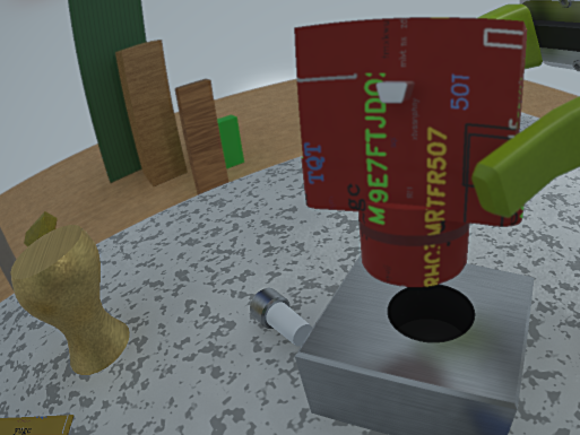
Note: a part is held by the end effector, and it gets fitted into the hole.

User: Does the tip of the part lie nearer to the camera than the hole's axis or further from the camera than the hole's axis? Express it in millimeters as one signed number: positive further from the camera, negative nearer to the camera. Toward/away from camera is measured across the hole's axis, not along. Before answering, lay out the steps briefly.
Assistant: Leading end at [414, 261], hole at [431, 310]
Gap along the axis ≈ 29.0 mm
Pushed straight in, it lands at [412, 332]
Its miss has a component of 22.1 px nearer to the camera
Scale that way ≈ 2.01 px/mm
Offset = 22.1 / 2.01 = 11.0 mm
Answer: -11.0
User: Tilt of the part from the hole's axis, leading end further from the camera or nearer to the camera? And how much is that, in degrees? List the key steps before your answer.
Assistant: If it were straight, the part would be seen about 54° from end-on
It's seen about 62° from end-on
Its back end leans 62 - 54 = 8° further from the camera, so its leading end points nearer to the camera
Answer: nearer, 8 deg
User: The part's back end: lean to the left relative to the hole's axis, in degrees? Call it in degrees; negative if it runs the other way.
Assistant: 2
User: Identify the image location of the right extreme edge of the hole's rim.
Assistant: [475, 313]
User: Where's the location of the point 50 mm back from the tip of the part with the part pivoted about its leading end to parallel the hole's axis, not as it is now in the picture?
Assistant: [420, 87]
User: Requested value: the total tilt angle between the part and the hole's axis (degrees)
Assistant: 8 deg
